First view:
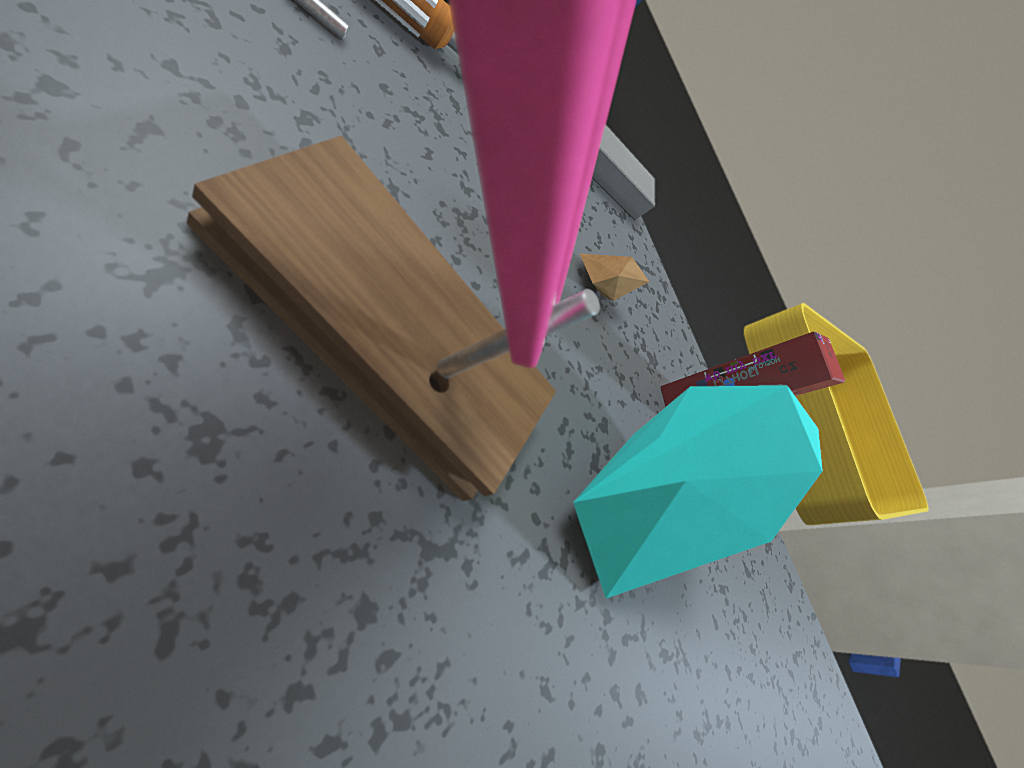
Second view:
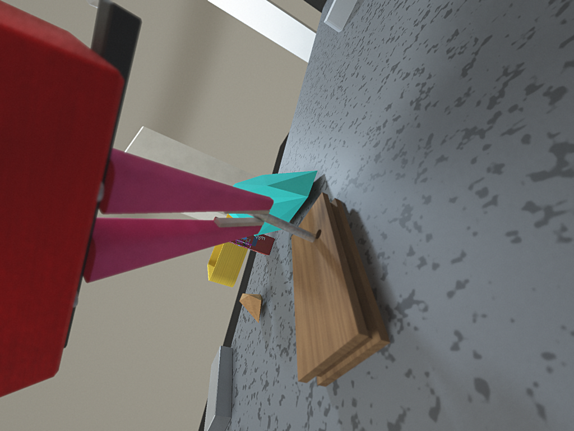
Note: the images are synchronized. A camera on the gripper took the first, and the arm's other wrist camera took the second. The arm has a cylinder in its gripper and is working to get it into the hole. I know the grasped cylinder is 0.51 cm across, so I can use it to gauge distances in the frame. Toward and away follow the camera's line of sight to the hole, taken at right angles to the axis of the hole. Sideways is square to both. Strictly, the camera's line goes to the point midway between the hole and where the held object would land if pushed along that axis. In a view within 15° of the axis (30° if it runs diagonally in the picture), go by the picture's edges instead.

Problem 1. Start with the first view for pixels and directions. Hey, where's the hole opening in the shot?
(439, 381)
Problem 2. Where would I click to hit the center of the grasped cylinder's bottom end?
(444, 369)
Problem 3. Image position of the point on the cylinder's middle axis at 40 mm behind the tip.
(566, 313)
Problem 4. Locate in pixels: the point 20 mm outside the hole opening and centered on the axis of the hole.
(485, 353)
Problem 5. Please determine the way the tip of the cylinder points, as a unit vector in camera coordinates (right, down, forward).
[-0.71, 0.25, 0.66]
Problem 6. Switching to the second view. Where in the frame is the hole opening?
(318, 234)
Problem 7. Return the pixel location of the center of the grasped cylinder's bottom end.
(314, 238)
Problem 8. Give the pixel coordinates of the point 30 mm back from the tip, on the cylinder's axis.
(266, 217)
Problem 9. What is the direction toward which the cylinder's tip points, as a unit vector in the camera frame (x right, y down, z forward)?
[0.89, 0.40, 0.20]
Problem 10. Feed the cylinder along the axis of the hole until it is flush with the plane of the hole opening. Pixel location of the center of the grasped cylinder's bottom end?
(315, 239)
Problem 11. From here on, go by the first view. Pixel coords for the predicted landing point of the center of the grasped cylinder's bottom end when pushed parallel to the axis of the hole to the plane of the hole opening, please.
(442, 370)
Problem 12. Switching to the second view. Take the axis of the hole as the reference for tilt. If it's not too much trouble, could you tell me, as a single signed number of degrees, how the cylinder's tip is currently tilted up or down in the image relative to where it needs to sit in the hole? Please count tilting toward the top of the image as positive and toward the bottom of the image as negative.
-2°
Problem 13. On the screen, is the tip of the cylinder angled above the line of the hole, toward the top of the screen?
No
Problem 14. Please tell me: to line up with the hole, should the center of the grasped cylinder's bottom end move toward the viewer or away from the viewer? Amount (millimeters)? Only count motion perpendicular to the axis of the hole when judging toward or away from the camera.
toward, 0.6 mm
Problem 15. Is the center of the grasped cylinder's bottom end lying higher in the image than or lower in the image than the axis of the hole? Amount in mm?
lower, 3.3 mm
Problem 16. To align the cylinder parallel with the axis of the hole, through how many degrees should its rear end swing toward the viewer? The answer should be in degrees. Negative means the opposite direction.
5
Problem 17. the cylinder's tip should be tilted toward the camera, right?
no
